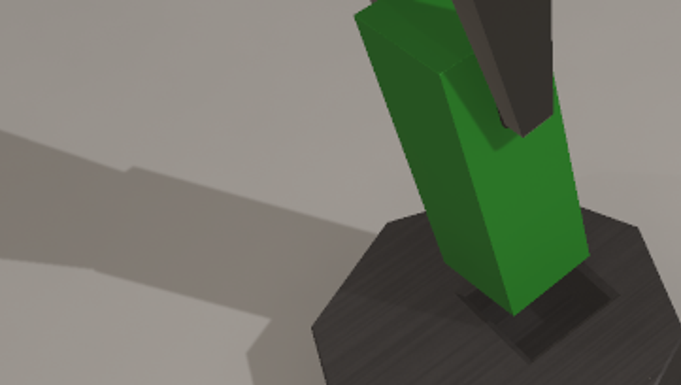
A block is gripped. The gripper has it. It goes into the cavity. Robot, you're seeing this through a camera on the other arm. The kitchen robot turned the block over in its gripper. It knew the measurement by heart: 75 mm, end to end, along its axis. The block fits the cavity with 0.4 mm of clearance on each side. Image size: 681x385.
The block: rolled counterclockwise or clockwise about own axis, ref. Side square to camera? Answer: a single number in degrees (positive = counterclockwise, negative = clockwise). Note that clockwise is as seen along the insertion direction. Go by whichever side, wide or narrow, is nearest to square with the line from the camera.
+30
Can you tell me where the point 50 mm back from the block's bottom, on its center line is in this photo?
(474, 108)
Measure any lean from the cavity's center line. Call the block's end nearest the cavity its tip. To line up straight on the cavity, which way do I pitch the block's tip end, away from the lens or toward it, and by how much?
Away from the lens, 4°
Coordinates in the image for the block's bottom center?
(517, 259)
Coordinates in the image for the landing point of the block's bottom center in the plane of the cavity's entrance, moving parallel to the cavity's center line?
(522, 276)
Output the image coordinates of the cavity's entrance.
(537, 293)
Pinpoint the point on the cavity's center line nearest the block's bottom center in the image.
(532, 276)
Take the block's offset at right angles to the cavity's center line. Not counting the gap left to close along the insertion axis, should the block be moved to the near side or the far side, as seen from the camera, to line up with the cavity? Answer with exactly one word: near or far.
near
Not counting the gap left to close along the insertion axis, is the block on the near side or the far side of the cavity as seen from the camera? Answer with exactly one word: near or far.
far
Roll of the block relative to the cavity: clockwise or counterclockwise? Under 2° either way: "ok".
counterclockwise
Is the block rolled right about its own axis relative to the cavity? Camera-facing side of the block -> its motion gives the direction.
yes
